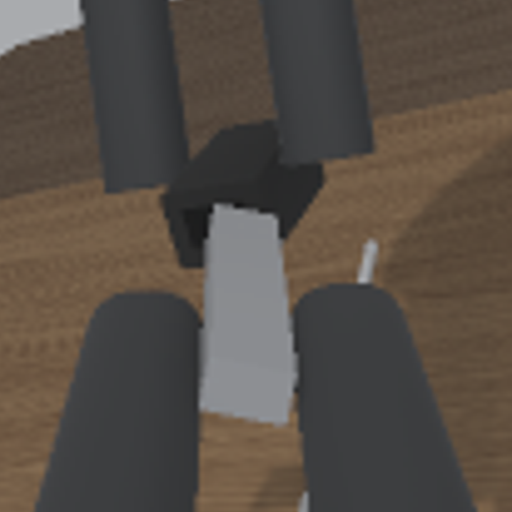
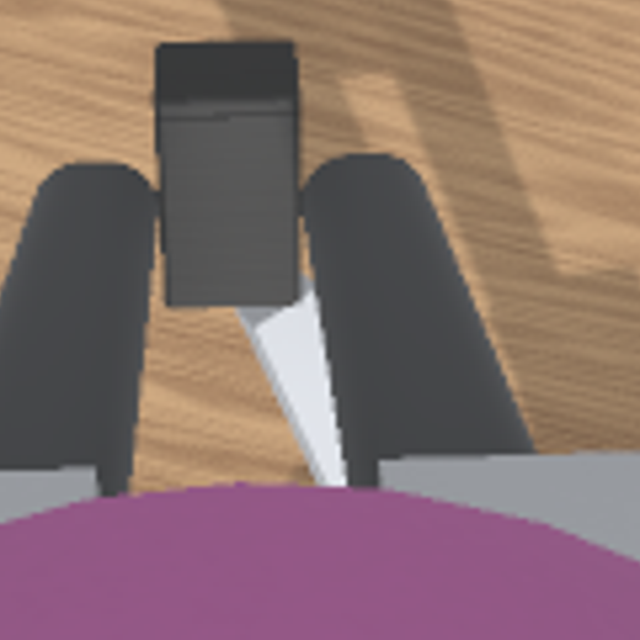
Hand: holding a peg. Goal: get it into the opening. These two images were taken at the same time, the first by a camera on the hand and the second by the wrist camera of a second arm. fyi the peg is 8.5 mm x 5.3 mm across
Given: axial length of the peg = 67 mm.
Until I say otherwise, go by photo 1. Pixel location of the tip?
(241, 228)
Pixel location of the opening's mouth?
(217, 225)
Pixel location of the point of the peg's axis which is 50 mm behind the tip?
(245, 337)
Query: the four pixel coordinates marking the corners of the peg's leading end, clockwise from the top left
(214, 203), (276, 215), (269, 253), (207, 241)
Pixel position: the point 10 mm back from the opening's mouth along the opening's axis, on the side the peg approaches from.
(194, 255)
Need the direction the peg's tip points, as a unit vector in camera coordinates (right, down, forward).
[0.00, -0.14, 0.99]
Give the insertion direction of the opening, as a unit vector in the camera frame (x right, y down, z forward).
[0.31, -0.32, 0.90]
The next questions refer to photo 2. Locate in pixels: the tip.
(276, 298)
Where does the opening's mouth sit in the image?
(232, 272)
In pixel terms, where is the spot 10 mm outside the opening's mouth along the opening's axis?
(234, 341)
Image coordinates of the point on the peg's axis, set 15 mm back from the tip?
(324, 400)
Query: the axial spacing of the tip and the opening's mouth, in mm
3.5 mm
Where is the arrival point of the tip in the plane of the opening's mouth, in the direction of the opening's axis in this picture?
(276, 273)
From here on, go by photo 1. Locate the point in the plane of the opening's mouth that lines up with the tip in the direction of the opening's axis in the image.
(249, 218)
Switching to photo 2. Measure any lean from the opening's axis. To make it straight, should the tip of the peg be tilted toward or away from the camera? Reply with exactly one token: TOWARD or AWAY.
TOWARD
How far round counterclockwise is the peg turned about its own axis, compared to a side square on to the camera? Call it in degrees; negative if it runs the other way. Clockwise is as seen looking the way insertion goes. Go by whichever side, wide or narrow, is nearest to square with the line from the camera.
-13
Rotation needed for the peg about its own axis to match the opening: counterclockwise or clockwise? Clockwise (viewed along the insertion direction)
counterclockwise
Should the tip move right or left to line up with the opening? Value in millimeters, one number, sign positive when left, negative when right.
4.9
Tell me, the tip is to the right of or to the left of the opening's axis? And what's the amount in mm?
right, 4.9 mm
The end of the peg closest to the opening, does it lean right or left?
It leans left.
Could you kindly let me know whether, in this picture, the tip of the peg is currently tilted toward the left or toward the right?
The tip is tilted toward the left.
